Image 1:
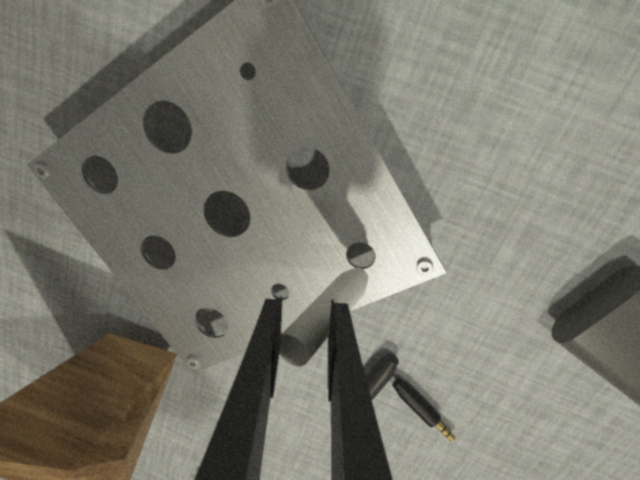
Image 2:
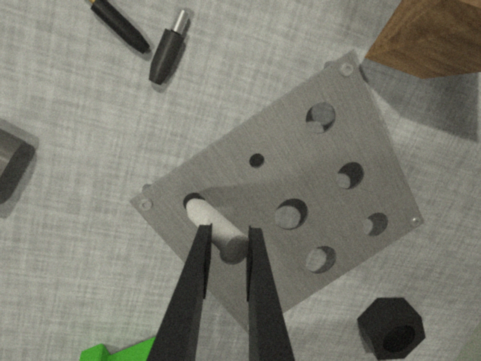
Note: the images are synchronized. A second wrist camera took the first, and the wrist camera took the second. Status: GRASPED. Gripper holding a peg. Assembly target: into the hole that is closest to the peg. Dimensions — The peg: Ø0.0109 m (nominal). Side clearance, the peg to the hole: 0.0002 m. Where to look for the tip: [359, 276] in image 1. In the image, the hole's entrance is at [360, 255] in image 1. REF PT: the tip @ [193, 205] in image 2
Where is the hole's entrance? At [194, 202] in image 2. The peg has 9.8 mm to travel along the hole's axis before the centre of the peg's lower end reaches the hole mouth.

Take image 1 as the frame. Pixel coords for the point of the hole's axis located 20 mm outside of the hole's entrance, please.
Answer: [352, 282]

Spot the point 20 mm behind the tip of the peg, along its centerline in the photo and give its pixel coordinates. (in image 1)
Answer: [333, 305]

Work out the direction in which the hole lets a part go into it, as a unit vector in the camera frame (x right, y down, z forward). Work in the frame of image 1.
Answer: [0.21, -0.42, 0.88]

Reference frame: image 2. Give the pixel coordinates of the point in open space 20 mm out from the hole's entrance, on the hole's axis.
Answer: [197, 221]

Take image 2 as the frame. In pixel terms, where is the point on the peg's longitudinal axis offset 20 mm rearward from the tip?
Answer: [210, 222]

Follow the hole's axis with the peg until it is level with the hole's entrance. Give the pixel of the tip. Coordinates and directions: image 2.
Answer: [191, 197]

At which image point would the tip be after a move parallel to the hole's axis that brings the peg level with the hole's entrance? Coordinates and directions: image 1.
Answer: [363, 263]

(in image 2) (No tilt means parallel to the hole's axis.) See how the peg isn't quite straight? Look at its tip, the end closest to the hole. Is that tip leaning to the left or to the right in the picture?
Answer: Left

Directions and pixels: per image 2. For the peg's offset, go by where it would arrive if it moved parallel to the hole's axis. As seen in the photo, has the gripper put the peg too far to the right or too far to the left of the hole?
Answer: It has put it too far to the left.

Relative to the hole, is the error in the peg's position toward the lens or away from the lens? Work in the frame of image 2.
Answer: Toward the lens

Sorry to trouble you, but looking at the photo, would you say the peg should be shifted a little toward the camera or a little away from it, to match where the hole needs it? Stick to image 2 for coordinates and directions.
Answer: away

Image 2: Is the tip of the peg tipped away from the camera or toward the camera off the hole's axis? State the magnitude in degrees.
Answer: 0 degrees

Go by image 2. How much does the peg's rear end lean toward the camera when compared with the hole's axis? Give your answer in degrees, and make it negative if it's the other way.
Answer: 0
